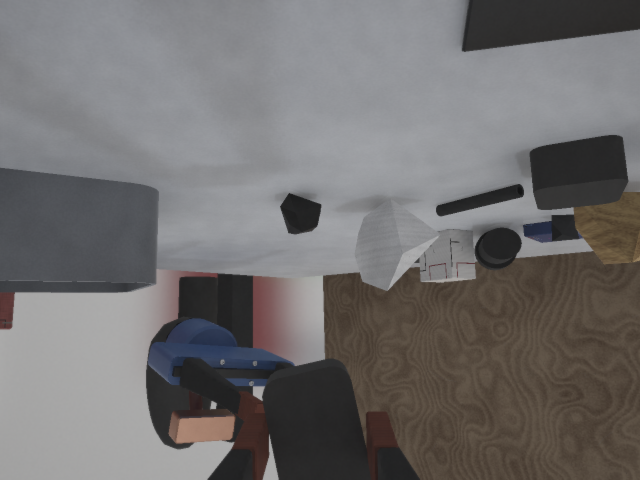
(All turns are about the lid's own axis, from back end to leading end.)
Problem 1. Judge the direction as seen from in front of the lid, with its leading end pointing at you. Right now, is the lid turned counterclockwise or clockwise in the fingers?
Clockwise
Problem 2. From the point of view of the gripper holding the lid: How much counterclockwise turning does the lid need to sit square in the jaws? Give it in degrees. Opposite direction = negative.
-11
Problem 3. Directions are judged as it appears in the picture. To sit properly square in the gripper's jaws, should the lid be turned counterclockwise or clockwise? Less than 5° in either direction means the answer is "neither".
Clockwise
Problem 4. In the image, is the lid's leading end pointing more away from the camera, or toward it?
Away
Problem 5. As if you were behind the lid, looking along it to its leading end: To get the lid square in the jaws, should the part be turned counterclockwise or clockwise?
Clockwise
